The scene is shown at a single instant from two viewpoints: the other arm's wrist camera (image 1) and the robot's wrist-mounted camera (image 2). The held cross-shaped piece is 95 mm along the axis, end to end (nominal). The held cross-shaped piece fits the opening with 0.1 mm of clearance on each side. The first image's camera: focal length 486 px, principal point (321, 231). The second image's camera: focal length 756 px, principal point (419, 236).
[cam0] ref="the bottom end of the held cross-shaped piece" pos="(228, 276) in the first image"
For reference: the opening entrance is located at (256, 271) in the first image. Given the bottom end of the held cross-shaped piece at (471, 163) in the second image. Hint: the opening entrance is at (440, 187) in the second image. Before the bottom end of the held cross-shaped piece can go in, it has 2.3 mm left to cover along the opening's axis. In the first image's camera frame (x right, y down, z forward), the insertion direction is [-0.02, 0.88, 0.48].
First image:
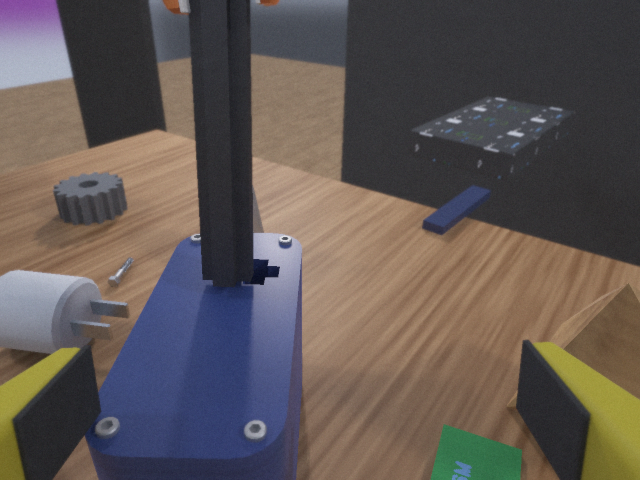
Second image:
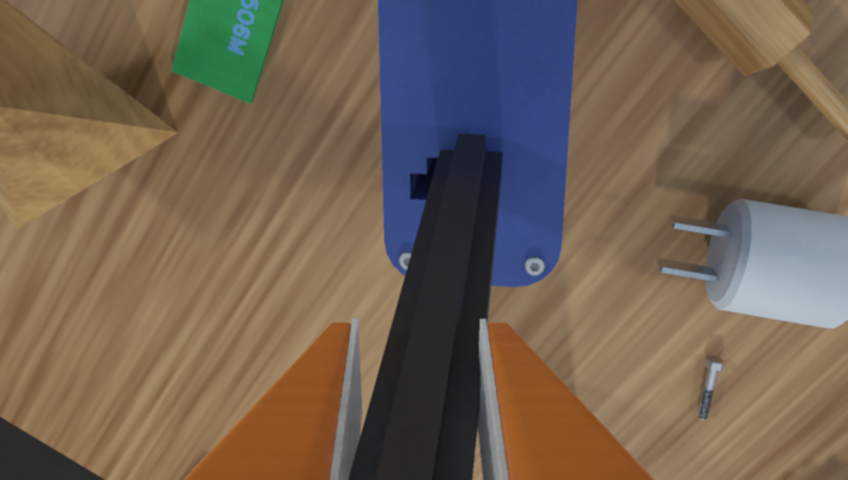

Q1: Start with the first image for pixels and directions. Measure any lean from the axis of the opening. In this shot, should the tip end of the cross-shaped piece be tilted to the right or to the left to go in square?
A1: It should be tilted to the right.

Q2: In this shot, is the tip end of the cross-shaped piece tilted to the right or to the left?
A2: It's tilted to the left.

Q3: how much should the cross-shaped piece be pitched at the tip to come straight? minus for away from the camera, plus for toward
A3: -9°

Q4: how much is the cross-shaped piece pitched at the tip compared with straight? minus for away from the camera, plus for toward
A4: +9°

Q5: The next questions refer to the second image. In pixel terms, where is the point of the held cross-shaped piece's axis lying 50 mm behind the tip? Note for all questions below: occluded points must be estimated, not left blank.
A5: (445, 302)

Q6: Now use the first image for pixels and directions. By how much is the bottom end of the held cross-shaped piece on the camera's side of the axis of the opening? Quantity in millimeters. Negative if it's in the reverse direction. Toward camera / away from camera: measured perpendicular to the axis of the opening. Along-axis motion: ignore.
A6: 4.7

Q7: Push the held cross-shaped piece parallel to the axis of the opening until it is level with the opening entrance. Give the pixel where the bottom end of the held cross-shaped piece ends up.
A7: (229, 283)

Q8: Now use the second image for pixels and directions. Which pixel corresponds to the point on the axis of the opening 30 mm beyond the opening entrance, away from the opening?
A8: (423, 238)

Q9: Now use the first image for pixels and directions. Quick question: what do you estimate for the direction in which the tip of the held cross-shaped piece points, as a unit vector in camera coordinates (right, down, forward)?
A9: [-0.04, 0.94, 0.34]

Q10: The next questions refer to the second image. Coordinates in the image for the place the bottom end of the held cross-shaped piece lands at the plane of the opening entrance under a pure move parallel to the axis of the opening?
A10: (471, 160)
